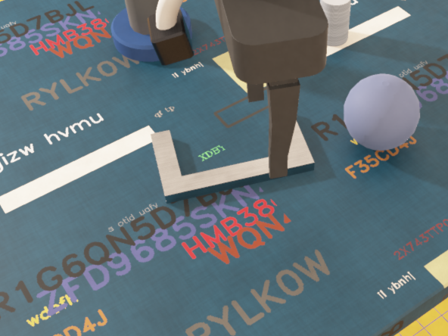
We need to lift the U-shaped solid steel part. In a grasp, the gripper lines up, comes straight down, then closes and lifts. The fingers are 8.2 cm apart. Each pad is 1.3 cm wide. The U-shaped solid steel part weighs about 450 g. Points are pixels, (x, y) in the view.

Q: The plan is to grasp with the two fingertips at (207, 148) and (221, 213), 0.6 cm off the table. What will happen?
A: It's held firmly, and lifts cleanly.
